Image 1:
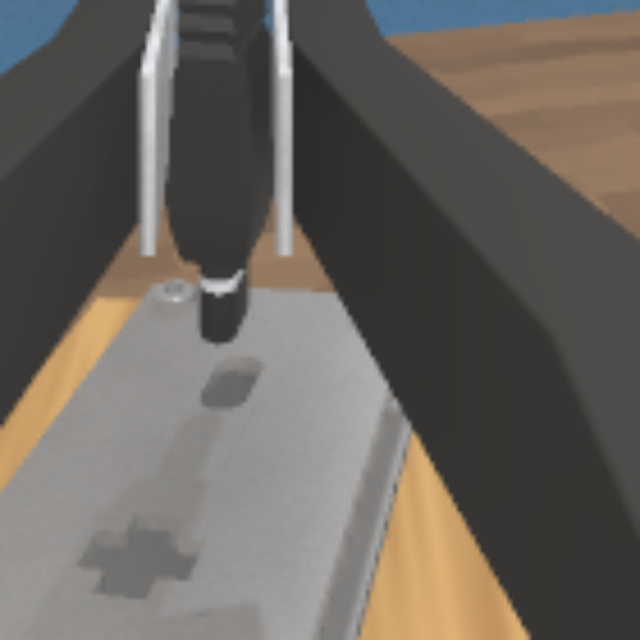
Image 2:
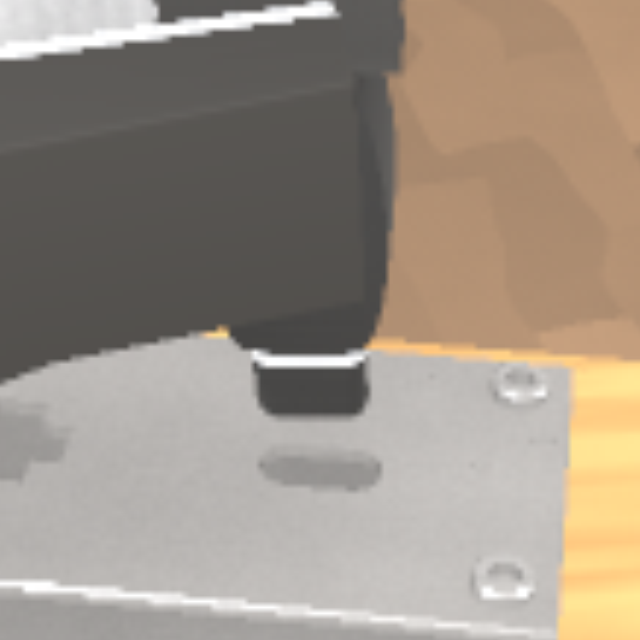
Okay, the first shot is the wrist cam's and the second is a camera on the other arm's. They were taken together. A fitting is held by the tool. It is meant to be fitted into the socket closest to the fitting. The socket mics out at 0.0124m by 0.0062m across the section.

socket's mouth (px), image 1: (231,382)
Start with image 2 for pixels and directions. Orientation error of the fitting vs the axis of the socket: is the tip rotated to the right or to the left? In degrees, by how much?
3° right
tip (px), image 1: (225,320)
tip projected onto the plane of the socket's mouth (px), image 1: (229,385)
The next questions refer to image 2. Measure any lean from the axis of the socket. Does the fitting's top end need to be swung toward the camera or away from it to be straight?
The top end needs to be swung away from the camera.
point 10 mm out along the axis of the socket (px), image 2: (320,384)
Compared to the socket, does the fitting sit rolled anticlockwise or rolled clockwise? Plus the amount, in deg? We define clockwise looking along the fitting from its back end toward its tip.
2° anticlockwise
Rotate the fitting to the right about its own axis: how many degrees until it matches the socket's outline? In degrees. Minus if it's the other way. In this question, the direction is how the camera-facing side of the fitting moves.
-2
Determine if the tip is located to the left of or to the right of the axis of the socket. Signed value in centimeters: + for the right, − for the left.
-0.1
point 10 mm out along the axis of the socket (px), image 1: (225,300)
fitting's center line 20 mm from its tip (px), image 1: (225,163)
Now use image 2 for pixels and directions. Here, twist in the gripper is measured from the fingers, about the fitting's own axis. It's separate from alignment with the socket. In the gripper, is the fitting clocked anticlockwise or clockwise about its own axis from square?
clockwise
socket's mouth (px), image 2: (320,467)
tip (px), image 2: (313,401)
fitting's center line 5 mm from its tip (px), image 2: (309,361)
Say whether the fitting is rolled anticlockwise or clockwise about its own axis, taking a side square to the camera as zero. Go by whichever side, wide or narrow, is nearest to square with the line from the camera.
clockwise
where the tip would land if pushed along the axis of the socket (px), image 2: (313,466)
